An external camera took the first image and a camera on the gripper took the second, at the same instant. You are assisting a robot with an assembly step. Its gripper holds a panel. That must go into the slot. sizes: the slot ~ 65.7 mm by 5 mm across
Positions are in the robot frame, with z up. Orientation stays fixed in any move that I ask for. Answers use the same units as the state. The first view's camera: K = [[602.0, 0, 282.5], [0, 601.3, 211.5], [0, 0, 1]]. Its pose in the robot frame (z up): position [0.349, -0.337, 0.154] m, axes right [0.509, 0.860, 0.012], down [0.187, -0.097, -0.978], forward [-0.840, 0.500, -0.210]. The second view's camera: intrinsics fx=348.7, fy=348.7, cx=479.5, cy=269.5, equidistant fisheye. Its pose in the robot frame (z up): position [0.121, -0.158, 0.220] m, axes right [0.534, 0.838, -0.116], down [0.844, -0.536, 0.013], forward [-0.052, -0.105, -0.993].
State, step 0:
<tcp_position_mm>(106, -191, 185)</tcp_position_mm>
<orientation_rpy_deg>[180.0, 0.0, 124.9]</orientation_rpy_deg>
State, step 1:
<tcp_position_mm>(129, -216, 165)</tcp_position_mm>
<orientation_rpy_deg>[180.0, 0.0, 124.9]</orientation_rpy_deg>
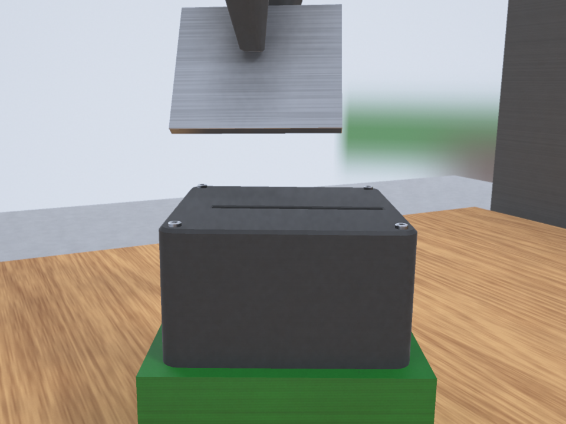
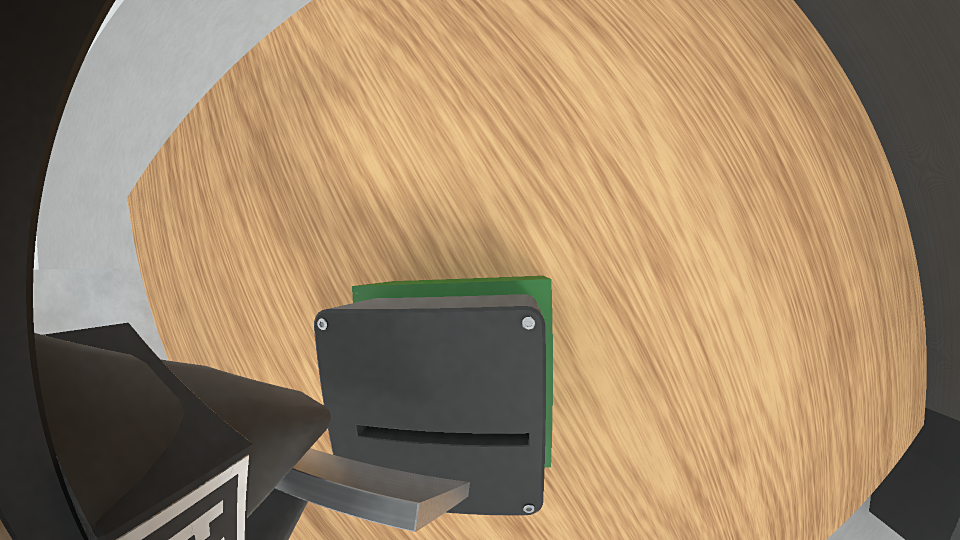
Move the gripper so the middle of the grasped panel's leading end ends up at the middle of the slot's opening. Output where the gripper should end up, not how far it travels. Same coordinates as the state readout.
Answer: (139, -203, 136)

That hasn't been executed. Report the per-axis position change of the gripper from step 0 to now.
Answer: (23, -25, -20)
